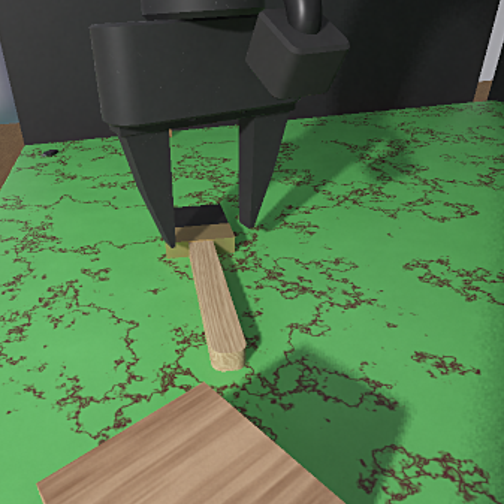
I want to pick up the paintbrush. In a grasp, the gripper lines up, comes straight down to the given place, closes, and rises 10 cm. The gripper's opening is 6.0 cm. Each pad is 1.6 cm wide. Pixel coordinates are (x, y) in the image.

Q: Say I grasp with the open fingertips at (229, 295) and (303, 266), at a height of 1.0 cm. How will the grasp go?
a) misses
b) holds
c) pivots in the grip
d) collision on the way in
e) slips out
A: d
